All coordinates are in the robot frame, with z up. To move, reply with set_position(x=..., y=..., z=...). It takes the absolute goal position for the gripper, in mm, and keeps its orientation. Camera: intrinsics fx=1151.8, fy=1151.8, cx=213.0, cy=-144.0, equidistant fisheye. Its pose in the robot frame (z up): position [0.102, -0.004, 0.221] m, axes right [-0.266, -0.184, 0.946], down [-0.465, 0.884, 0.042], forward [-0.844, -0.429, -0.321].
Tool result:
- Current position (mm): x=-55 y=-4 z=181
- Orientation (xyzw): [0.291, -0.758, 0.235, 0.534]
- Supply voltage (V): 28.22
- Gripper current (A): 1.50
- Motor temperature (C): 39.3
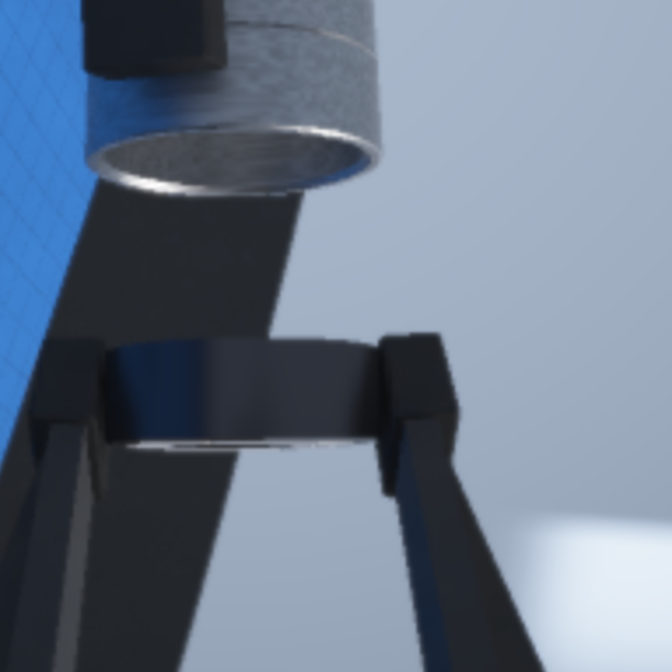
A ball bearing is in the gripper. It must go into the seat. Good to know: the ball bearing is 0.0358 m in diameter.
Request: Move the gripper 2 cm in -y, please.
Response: set_position(x=-55, y=-24, z=181)
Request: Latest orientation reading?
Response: [0.291, -0.758, 0.235, 0.534]
